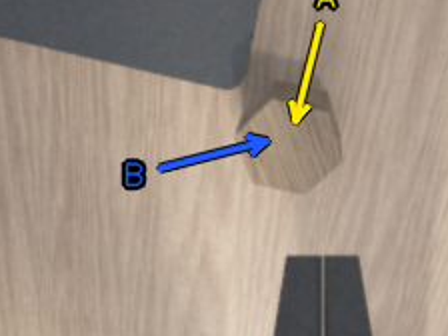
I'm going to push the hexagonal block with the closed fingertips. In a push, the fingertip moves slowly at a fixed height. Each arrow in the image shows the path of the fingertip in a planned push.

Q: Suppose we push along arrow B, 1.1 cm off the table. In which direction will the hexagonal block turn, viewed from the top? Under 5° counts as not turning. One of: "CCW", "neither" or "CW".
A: neither
